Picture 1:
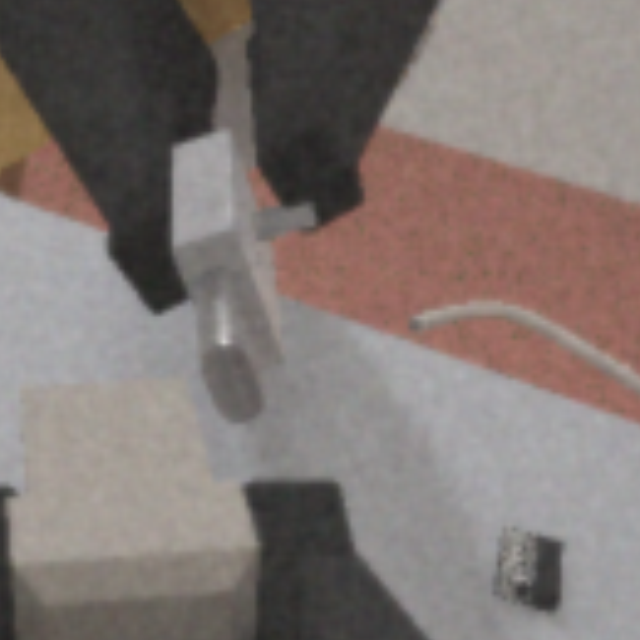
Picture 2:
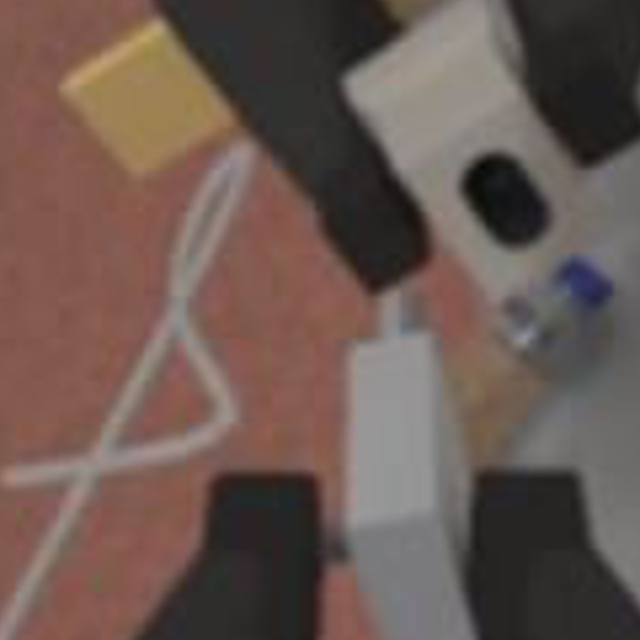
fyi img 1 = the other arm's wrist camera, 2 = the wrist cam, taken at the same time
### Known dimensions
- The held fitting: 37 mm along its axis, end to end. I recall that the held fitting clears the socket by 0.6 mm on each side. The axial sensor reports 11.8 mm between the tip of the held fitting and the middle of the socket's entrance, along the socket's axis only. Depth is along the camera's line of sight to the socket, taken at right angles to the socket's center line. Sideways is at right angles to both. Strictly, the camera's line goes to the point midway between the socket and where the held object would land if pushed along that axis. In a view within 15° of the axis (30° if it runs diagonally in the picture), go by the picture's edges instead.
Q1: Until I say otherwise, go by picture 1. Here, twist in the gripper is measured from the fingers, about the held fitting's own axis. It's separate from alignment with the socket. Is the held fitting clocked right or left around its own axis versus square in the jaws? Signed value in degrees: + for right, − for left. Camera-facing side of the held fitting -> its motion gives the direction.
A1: 13
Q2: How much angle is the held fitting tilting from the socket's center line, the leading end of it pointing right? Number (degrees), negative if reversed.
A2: -8
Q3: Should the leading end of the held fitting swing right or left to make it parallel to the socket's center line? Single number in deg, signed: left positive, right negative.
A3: -8
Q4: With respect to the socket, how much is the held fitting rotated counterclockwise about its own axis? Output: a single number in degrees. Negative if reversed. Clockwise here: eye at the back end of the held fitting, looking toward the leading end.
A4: -19
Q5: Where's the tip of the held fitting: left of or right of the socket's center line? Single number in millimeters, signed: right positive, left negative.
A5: 12
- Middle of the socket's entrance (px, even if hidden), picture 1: [105, 470]
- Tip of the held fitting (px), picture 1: [232, 384]
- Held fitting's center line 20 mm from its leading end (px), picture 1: [227, 276]
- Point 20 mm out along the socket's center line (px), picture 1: [86, 347]
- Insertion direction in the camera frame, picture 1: [0.10, 0.51, -0.85]
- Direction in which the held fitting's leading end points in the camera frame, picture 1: [-0.03, 0.53, -0.85]
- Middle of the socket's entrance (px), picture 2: [505, 201]
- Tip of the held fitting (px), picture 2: [410, 331]
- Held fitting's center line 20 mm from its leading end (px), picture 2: [414, 464]
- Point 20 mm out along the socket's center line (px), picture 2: [551, 295]
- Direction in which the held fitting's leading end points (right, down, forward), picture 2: [0.00, -0.51, 0.86]
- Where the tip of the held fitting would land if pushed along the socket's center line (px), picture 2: [393, 273]
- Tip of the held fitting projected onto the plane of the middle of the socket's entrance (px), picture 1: [255, 459]
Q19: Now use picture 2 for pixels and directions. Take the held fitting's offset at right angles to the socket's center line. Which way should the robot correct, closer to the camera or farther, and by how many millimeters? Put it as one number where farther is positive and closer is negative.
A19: -3 mm
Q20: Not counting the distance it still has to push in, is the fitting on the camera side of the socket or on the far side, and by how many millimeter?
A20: On the far side, 3 mm.
